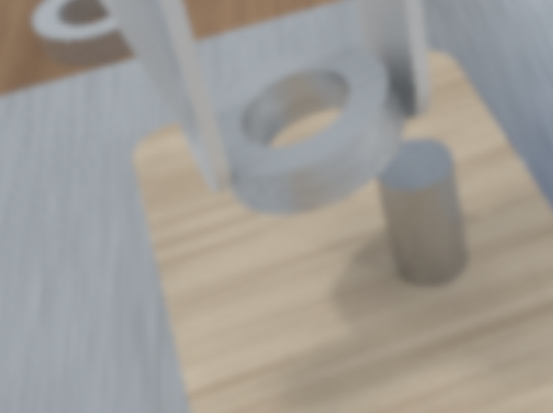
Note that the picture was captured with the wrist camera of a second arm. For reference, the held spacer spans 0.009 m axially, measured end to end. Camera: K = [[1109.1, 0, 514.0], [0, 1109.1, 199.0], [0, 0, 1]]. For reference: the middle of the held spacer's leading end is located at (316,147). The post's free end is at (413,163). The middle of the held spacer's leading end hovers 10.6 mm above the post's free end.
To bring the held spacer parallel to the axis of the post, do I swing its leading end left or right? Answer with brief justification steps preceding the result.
Leading end at (316,147)
10 mm back along its center line: (291,99)
If it were straight, that would be at (302,97)
The difference has a component of 11.6 px left
At about 6.68 px/mm, that's 11.6 / 6.68 = 1.7 mm
Its back end leans asin(1.7 / 10) = 10° that way, so its leading end points right
Final answer: left
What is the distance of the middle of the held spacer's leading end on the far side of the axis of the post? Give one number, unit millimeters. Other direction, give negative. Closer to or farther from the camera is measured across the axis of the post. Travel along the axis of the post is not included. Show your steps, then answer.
Leading end at (316,147), post at (413,163)
Gap along the axis ≈ 10.6 mm
Pushed straight on, it lands at (329,196)
Its miss has a component of 14.8 px toward the camera
Scale that way ≈ 3.88 px/mm
Offset = 14.8 / 3.88 = 3.8 mm
Final answer: -3.8
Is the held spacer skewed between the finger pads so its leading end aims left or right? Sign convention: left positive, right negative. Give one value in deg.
-12
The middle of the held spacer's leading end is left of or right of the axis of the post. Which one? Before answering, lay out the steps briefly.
Leading end at (316,147), post at (413,163)
Gap along the axis ≈ 10.6 mm
Pushed straight on, it lands at (329,196)
Its miss has a component of 89.7 px left
Scale that way ≈ 6.05 px/mm
Offset = 89.7 / 6.05 = 14.8 mm
Final answer: left
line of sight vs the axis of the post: 50°
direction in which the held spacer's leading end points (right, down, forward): [0.25, 0.69, 0.68]
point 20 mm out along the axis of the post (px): (395,66)
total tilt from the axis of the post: 10°
